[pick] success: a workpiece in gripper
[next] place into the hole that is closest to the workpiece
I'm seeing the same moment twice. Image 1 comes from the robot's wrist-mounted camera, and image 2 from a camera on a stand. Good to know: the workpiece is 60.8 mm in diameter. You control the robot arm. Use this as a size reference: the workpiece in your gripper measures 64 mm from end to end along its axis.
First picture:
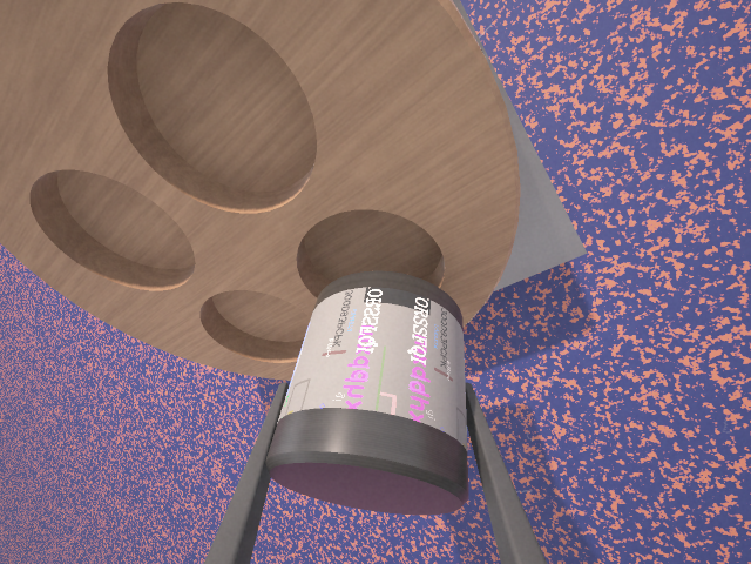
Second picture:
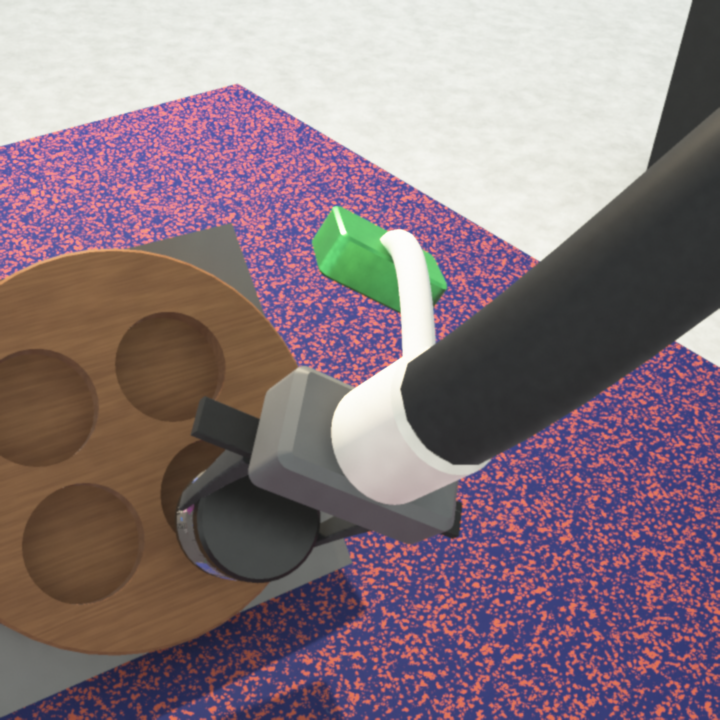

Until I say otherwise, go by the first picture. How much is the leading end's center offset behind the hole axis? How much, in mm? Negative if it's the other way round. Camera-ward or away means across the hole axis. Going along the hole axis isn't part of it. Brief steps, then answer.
The first picture: leading end at (387, 318), hole at (370, 272)
The second picture: leading end at (230, 520), hole at (216, 493)
Let g be the gap along the axis, d the offset away from the first picture's camera, and s the offset to the right in the first picture
s ≈ 9.3 mm
In the first picture it looks 18.0 mm out along the axis: 0.7 g + 0.72 d - 0.03 s = 18.0
In the second picture it looks 4.2 mm out along the axis: 0.29 g - 0.56 d + 0.78 s = 4.2
Solving: g = 13.4 mm, d = 12.4 mm
=> 12.4

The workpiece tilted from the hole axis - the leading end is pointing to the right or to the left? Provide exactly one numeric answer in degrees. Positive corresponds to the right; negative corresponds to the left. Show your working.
Leading end at (387, 318)
50 mm back along its center line: (370, 443)
If it were straight, that would be at (379, 441)
The difference has a component of 8.8 px to the left
At about 3.12 px/mm, that's 8.8 / 3.12 = 2.8 mm
Its rear end leans asin(2.8 / 50) = 3° that way, so its leading end points to the right
=> 3

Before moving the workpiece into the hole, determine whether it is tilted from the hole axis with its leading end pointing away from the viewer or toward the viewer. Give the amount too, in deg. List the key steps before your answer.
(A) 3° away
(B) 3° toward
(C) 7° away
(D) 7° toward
Leading end at (387, 318)
50 mm back along its center line: (370, 443)
If it were straight, that would be at (379, 441)
The difference has a component of 3.2 px away from the viewer
At about 1.17 px/mm, that's 3.2 / 1.17 = 2.7 mm
Its rear end leans asin(2.7 / 50) = 3° that way, so its leading end points toward the viewer
=> B

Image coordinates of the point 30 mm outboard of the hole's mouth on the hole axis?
(362, 330)

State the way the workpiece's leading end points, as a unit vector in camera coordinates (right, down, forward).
[0.14, -0.74, 0.66]

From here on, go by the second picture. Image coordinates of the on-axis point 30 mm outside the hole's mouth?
(232, 489)

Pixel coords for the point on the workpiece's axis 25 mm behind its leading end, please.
(241, 519)

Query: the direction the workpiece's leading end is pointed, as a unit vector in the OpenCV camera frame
[-0.35, 0.16, 0.92]

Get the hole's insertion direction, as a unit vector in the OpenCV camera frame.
[-0.41, 0.19, 0.89]

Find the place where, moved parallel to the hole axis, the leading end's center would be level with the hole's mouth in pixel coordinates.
(223, 521)

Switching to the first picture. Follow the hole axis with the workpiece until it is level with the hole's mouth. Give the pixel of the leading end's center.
(389, 294)
